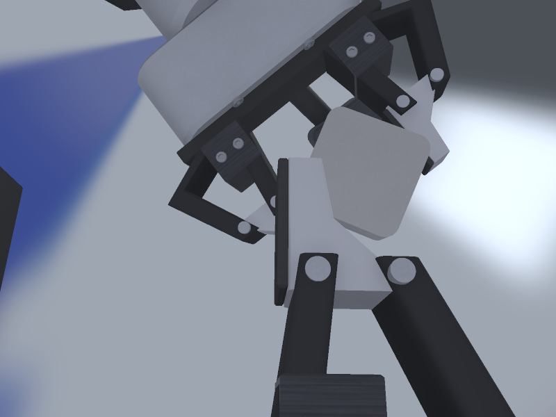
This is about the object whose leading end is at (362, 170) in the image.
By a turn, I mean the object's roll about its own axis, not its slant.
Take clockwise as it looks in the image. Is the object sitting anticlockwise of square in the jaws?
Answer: Yes

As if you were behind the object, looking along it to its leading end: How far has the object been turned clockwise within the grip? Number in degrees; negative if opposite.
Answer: 29

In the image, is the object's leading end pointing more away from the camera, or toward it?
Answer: Toward
